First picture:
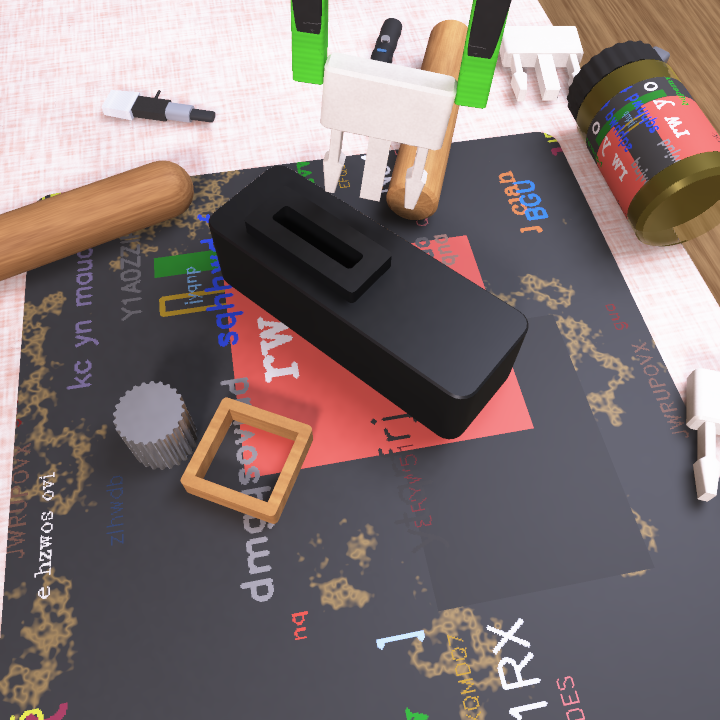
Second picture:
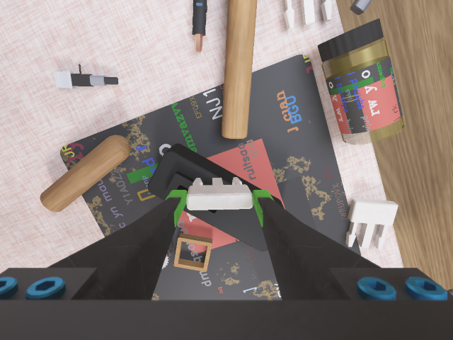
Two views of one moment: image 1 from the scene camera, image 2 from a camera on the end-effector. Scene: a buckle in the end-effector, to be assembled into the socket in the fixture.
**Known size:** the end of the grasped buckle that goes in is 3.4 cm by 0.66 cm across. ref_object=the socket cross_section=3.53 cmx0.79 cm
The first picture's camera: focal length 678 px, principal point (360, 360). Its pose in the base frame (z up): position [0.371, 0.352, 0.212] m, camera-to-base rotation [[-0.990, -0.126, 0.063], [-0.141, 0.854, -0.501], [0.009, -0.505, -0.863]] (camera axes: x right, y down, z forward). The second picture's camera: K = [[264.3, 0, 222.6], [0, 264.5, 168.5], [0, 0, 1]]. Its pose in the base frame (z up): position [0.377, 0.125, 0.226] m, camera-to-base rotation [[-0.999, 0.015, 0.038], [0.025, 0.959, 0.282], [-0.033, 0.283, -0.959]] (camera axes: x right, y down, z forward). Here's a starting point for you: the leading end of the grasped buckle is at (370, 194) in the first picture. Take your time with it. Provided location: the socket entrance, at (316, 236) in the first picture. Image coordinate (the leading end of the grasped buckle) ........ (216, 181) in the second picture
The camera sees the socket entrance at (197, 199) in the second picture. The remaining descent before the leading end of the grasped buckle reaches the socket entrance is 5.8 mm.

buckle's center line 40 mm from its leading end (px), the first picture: (389, 89)
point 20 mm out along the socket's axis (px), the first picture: (314, 193)
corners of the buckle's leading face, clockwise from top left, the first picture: (328, 178), (416, 196), (413, 209), (324, 191)
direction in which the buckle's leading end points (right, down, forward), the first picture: [-0.12, 0.56, 0.82]
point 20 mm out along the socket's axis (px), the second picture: (193, 210)
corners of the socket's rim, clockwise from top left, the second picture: (179, 184), (219, 206), (214, 213), (174, 192)
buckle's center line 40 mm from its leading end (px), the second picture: (219, 198)
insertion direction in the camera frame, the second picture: [0.03, -0.28, 0.96]
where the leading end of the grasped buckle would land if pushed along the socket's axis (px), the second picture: (217, 179)
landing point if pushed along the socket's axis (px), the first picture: (370, 206)

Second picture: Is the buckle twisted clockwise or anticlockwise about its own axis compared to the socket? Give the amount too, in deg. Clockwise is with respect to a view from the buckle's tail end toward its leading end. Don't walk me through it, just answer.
anticlockwise, 30°

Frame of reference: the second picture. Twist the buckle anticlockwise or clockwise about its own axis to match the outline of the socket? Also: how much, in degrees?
clockwise, 30°

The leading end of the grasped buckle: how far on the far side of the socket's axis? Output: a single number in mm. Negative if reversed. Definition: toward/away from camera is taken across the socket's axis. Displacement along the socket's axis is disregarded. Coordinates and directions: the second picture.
-20

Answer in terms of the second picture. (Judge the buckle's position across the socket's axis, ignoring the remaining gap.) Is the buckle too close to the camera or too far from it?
Too close

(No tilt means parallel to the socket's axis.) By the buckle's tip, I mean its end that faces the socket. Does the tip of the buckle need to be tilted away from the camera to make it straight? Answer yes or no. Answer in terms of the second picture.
no

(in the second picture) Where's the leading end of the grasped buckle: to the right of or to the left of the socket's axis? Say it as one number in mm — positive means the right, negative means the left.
11

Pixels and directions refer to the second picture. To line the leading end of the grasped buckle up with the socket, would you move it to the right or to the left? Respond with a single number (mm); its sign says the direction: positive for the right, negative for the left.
-11

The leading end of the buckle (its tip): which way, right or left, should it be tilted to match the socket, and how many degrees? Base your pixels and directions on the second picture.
Right, 4°

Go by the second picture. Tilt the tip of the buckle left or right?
Right

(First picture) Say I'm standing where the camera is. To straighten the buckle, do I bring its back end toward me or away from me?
Toward
